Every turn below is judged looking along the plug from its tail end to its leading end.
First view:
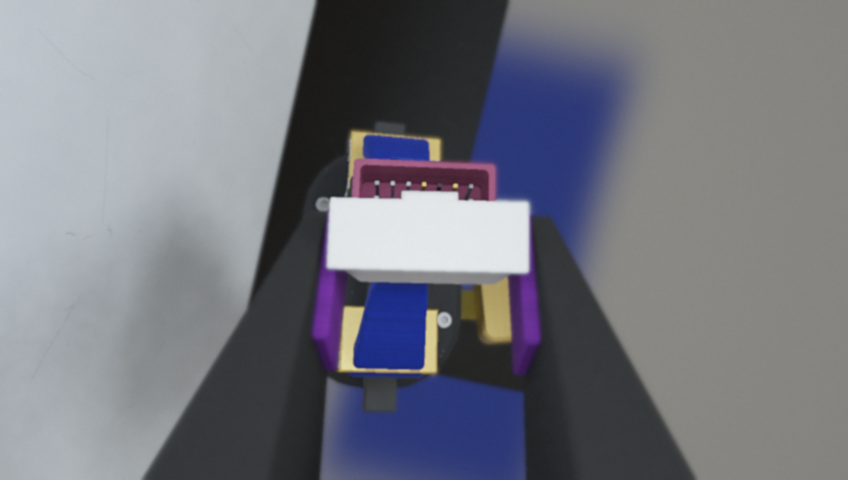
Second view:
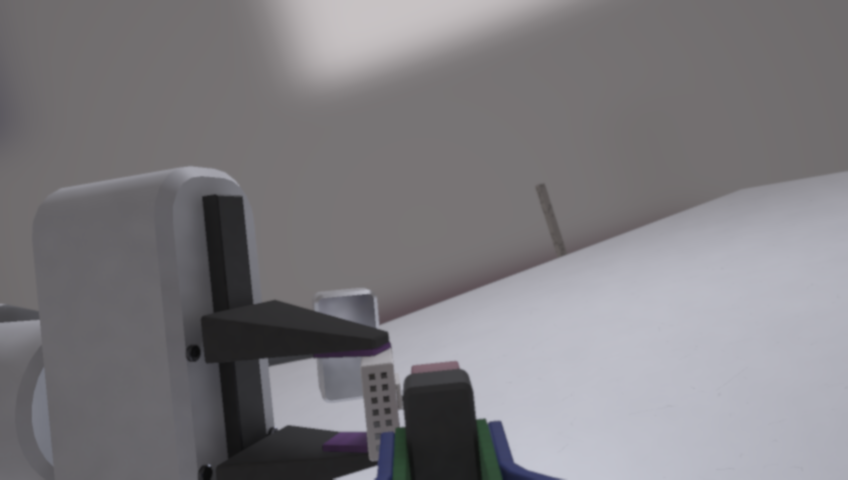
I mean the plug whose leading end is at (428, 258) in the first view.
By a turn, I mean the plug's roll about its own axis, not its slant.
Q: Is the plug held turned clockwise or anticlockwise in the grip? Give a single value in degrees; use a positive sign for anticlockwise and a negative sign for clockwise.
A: 0
